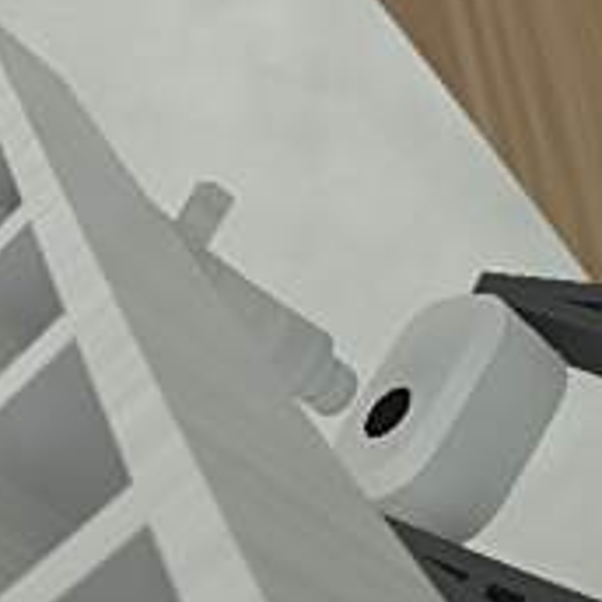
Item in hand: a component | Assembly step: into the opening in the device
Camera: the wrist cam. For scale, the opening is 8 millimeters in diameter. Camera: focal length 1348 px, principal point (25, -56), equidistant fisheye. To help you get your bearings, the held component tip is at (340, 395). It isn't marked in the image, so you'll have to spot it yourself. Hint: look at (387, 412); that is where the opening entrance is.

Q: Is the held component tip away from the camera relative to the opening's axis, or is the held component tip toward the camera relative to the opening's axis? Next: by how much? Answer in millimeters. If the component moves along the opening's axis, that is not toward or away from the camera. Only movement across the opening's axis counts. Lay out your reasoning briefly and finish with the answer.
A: Tip at (340, 395), opening at (387, 412)
Gap along the axis ≈ 7.4 mm
Pushed straight in, it lands at (378, 427)
Its miss has a component of 2.7 px toward the camera
Scale that way ≈ 3.91 px/mm
Offset = 2.7 / 3.91 = 0.7 mm
Final answer: toward, 0.7 mm
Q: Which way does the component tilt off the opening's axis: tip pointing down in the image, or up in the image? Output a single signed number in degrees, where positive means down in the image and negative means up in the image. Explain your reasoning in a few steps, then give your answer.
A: Tip at (340, 395)
10 mm back along its center line: (286, 355)
If it were straight, that would be at (286, 350)
The difference has a component of 3.7 px down in the image
At about 8.18 px/mm, that's 3.7 / 8.18 = 0.5 mm
Its tail end leans asin(0.5 / 10) = 3° that way, so its tip points up in the image
Final answer: -3
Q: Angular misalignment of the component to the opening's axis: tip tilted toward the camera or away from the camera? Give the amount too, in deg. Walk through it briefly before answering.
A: If it were straight, the component would be seen about 61° from end-on
It's seen about 57° from end-on
Its tail end leans 61 - 57 = 4° toward the camera, so its tip points away from the camera
Final answer: away, 4°
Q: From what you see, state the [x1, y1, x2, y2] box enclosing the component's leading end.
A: [322, 374, 358, 416]
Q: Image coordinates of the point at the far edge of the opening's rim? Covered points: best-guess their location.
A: (375, 402)
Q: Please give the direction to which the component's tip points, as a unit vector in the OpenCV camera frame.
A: [0.75, 0.63, 0.19]
